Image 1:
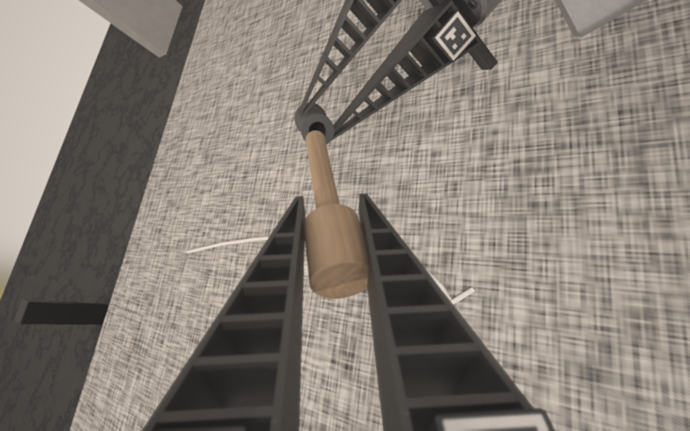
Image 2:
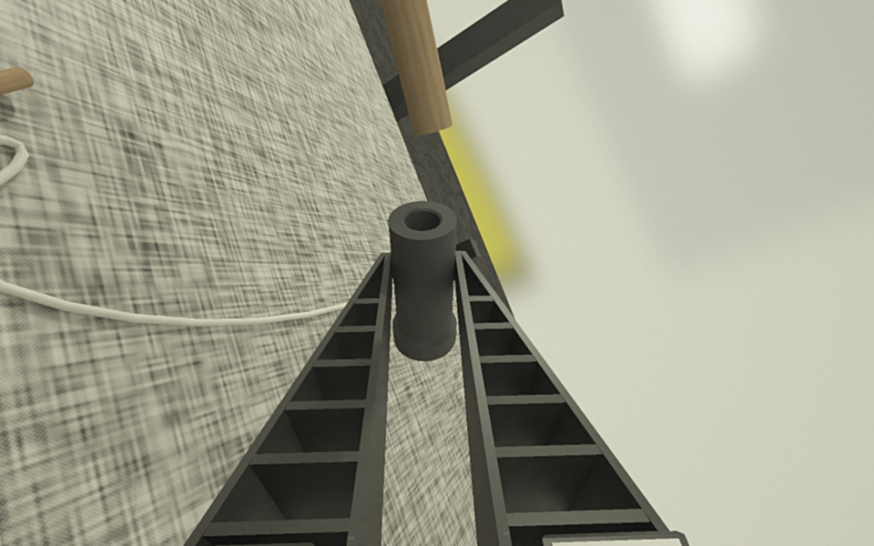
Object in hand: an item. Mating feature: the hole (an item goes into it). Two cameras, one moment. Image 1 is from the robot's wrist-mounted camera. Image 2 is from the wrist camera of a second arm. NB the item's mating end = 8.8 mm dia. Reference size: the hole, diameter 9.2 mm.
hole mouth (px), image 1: (317, 130)
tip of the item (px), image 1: (315, 139)
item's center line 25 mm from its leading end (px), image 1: (321, 172)
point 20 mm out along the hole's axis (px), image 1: (322, 138)
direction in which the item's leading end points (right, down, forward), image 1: [-0.16, -0.70, 0.70]
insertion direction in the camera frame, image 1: [-0.17, -0.41, 0.90]
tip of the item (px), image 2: (433, 129)
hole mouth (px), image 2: (422, 219)
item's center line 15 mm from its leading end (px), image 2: (416, 54)
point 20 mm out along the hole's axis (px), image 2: (420, 142)
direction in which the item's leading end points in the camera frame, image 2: [0.23, 0.87, 0.43]
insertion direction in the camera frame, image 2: [0.00, 0.75, 0.66]
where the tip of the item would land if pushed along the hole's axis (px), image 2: (433, 213)
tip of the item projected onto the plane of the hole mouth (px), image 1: (310, 130)

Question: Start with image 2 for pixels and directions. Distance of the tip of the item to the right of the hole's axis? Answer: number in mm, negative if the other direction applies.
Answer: 2.7

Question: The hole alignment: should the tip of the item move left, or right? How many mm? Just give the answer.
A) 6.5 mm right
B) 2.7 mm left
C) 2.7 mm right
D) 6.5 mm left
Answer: B

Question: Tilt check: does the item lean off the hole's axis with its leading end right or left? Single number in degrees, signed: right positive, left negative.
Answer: 13

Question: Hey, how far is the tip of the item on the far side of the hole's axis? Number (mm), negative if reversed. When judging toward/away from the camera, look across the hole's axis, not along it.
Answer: 2.3

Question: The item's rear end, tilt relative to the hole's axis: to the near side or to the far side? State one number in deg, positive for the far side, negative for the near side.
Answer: 15

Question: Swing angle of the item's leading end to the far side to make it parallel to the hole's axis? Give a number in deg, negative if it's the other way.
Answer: 15

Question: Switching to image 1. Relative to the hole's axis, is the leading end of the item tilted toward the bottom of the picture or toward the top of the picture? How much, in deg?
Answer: up, 20 degrees
